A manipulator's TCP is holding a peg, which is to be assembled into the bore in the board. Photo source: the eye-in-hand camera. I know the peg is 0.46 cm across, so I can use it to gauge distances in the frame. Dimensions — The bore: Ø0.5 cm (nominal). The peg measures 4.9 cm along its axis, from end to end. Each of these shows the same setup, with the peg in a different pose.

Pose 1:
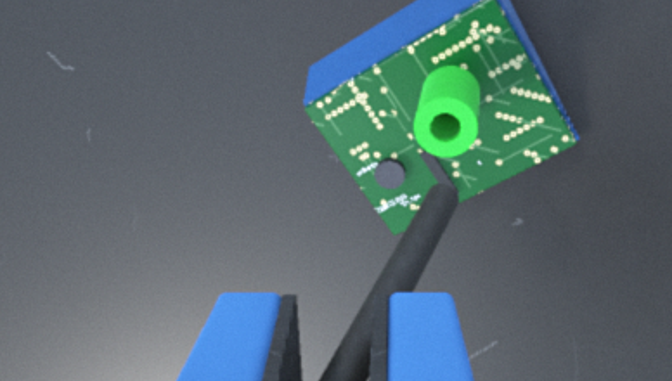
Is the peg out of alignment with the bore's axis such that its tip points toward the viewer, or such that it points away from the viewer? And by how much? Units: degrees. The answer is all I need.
8.0° toward

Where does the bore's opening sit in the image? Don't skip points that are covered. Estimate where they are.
[445, 127]

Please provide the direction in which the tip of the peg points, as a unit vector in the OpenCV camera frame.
[0.33, -0.58, 0.74]

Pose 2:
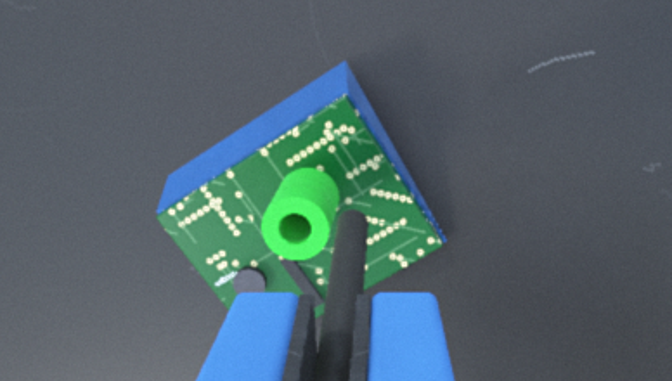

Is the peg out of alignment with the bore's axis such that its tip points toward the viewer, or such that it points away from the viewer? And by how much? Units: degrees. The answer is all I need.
5.0° toward

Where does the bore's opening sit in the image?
[295, 229]

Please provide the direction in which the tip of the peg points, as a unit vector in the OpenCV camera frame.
[0.00, -0.47, 0.88]
